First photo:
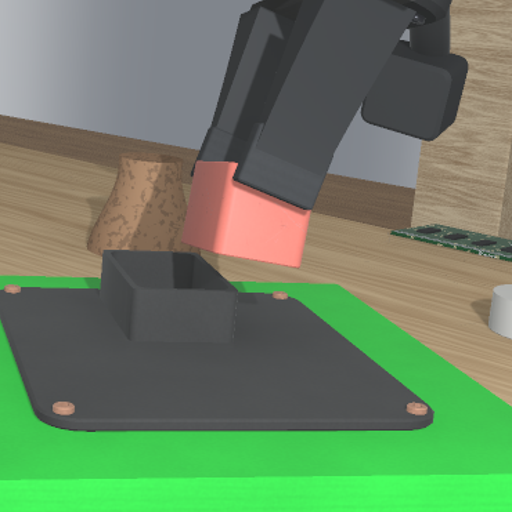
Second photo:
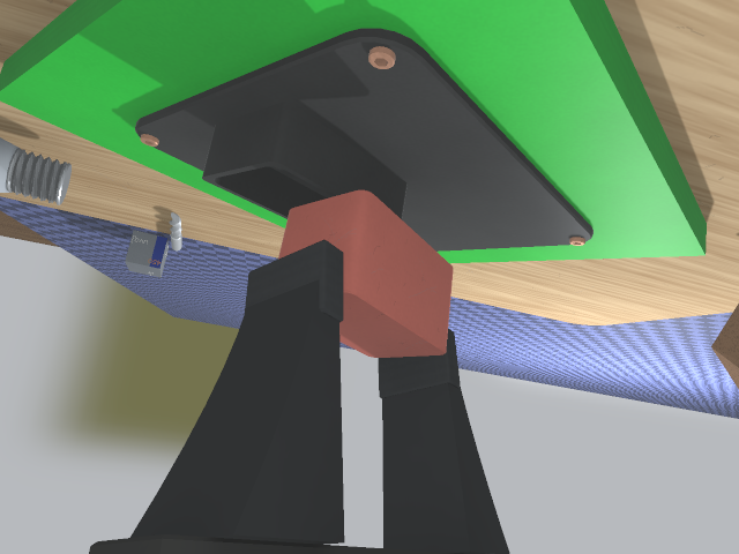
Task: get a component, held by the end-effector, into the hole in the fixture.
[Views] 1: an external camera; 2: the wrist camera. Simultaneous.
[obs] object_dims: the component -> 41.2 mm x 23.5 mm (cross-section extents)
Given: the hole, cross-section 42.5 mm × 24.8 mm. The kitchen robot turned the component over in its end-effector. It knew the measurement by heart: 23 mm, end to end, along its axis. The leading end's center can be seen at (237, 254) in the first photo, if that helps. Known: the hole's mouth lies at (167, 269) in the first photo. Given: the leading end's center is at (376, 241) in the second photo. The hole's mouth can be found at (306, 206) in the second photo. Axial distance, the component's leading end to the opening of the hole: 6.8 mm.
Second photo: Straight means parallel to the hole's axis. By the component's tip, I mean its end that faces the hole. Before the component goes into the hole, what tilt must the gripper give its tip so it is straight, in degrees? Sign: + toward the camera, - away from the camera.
+11.4°

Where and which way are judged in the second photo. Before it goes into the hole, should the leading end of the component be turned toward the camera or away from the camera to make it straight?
toward

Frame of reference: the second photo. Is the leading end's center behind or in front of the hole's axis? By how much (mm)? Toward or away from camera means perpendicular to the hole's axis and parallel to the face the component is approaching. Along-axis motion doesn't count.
In front, 4.8 mm

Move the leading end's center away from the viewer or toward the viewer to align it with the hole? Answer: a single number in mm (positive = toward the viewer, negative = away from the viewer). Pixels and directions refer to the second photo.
-4.8

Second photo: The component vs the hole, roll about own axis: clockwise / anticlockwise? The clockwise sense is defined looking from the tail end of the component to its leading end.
Clockwise

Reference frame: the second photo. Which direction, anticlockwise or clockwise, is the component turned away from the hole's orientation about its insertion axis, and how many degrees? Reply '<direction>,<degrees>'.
clockwise,2.3

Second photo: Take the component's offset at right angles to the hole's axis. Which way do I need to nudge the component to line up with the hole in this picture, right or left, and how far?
Left, 18.6 mm

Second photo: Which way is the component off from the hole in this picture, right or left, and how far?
Right, 18.6 mm
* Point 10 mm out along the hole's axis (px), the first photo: (170, 233)
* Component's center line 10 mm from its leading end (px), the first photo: (244, 218)
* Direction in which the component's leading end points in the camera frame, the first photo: [-0.18, 0.98, 0.05]
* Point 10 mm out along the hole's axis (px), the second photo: (299, 244)
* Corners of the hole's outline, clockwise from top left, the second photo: (208, 179), (275, 164), (394, 231), (328, 236)
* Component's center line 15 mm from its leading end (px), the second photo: (367, 297)
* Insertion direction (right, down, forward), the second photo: [0.16, -0.96, 0.21]
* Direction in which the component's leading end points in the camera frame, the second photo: [0.14, -0.91, 0.40]
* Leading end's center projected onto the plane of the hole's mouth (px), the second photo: (380, 214)
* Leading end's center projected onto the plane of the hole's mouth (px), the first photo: (235, 279)
